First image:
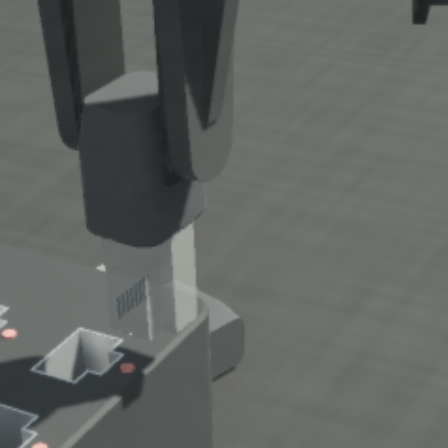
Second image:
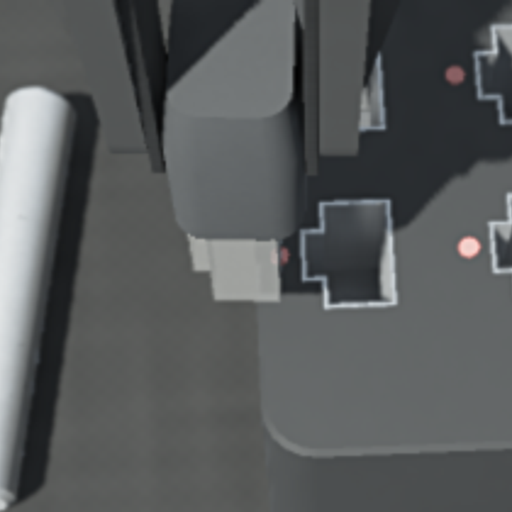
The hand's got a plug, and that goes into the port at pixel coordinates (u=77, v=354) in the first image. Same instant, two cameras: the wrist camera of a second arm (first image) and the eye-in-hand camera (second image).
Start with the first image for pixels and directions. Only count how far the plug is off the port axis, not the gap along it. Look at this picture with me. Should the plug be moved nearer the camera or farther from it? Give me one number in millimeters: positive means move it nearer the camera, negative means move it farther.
-4.0 mm

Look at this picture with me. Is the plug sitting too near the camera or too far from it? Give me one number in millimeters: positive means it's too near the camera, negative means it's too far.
+4.0 mm

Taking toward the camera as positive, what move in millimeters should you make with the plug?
-4.0 mm

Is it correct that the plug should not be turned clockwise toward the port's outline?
Yes

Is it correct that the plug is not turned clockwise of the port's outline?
No

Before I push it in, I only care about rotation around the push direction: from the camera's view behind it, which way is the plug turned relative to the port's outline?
Clockwise

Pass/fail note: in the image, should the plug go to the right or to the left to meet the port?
To the left
